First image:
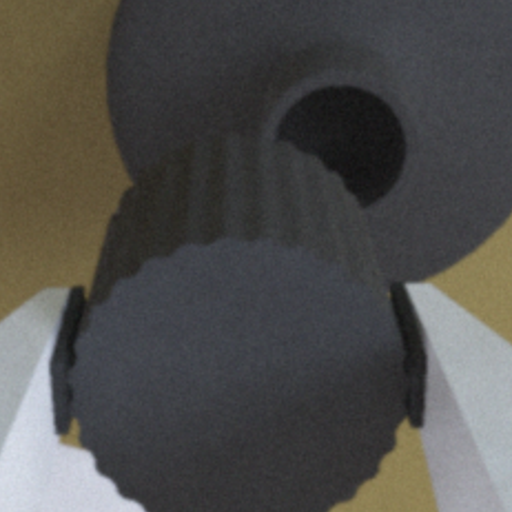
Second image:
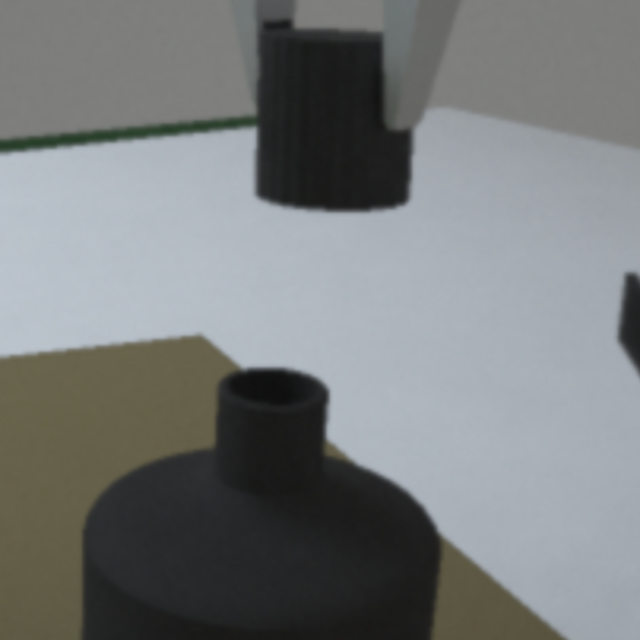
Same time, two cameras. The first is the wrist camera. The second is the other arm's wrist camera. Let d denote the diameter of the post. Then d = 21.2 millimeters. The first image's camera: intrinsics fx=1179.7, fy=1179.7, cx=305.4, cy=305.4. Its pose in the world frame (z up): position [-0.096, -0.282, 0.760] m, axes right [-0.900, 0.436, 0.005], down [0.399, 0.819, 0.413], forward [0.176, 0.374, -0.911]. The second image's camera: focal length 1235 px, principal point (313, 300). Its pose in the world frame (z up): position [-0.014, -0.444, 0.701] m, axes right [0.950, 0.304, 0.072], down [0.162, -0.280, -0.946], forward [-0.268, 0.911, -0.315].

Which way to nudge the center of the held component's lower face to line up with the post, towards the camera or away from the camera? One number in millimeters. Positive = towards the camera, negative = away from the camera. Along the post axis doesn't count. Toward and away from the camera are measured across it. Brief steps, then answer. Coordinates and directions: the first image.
The first image: leading end at (238, 263), post at (339, 150)
The second image: leading end at (332, 196), post at (273, 386)
Let g be the gap along the axis, d the offset away from the first image's camera, and s the offset to the right in the first image
s ≈ -11.3 mm
In the first image it looks 10.0 mm out along the axis: 0.29 g + 0.95 d + 0.12 s = 10.0
In the second image it looks 33.4 mm out along the axis: 0.92 g + 0.27 d + 0.27 s = 33.4
Solving: g = 39.7 mm, d = -0.2 mm
=> -0.2

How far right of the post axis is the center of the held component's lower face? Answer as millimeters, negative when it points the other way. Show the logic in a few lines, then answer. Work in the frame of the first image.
Leading end at (238, 263), post at (339, 150)
Gap along the axis ≈ 39.5 mm
Pushed straight on, it lands at (253, 147)
Its miss has a component of 86.9 px left
Scale that way ≈ 7.7 px/mm
Offset = 86.9 / 7.7 = 11.3 mm
=> -11.3

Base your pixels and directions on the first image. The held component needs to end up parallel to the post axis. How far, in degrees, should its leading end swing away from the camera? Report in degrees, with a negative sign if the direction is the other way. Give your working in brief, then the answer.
Leading end at (238, 263)
20 mm back along its center line: (239, 354)
If it were straight, that would be at (227, 354)
The difference has a component of 0.2 px away from the camera
At about 10.64 px/mm, that's 0.2 / 10.64 = 0.0 mm
Its tail end leans asin(0.0 / 20) = 0° that way
=> 0

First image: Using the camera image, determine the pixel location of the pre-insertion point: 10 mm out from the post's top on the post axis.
(342, 174)

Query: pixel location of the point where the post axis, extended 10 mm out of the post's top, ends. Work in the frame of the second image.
(277, 337)

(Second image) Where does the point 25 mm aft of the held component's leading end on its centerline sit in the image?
(338, 48)

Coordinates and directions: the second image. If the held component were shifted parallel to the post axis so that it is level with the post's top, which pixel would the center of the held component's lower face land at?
(315, 406)
